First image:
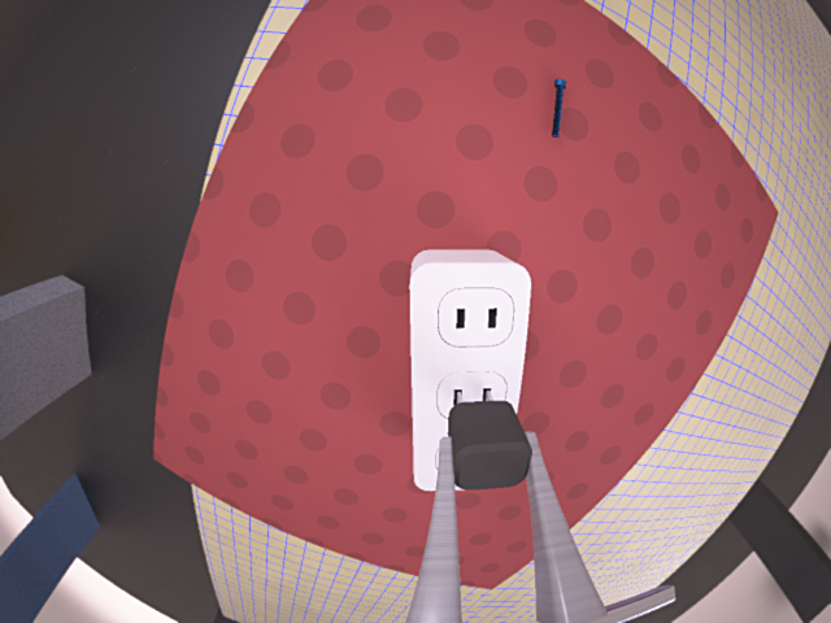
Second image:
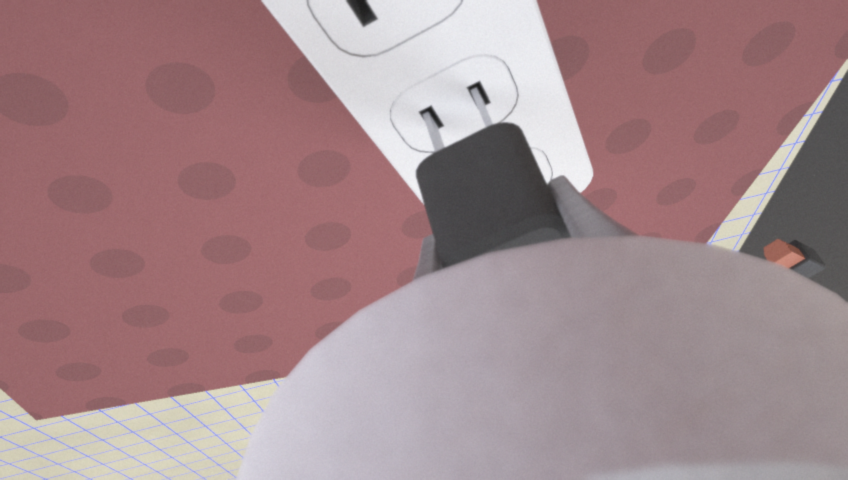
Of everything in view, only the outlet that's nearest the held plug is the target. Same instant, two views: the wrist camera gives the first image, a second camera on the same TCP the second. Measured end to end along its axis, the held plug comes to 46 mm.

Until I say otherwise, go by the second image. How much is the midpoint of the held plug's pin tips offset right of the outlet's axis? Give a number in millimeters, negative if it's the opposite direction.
-0.5
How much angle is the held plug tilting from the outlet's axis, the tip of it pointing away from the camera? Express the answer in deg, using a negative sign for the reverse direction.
0.0
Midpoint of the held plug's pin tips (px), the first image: (473, 397)
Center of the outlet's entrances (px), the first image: (472, 397)
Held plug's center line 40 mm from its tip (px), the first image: (490, 458)
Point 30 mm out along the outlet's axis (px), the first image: (484, 439)
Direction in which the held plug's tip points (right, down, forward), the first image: [0.00, -0.29, 0.96]
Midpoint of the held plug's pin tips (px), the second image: (453, 108)
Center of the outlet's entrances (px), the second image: (455, 107)
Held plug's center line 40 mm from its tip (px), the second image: (503, 239)
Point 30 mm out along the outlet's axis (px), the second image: (490, 201)
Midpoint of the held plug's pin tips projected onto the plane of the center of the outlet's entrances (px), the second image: (453, 108)
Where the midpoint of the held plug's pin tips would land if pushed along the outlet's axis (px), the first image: (473, 396)
